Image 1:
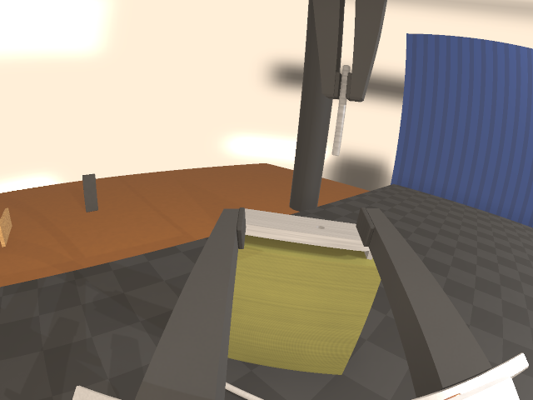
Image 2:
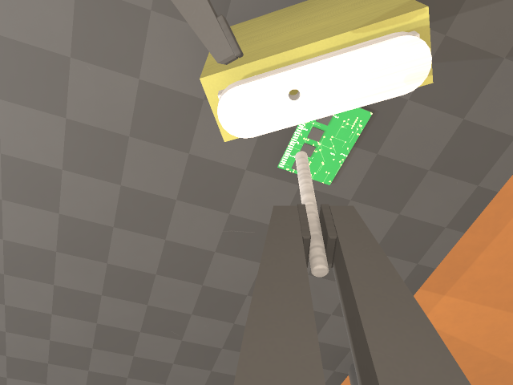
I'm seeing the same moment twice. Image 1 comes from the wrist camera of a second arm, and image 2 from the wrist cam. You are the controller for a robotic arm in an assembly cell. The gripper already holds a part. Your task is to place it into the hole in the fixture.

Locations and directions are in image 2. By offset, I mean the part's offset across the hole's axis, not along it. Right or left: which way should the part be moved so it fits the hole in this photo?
right
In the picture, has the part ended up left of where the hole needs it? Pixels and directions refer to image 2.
Yes
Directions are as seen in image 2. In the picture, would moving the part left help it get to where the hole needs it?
No
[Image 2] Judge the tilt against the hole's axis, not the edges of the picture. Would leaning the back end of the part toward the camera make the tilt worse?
No
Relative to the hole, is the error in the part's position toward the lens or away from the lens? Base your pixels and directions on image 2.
Away from the lens
